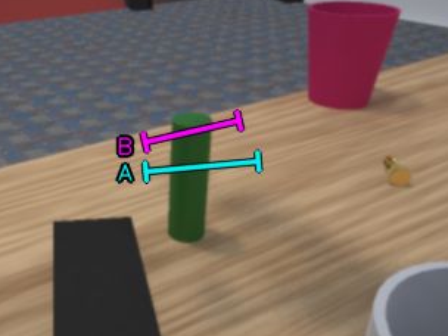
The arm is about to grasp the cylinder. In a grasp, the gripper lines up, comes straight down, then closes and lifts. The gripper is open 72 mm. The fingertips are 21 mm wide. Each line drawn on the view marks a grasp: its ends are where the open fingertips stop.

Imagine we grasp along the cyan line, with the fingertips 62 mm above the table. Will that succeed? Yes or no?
No
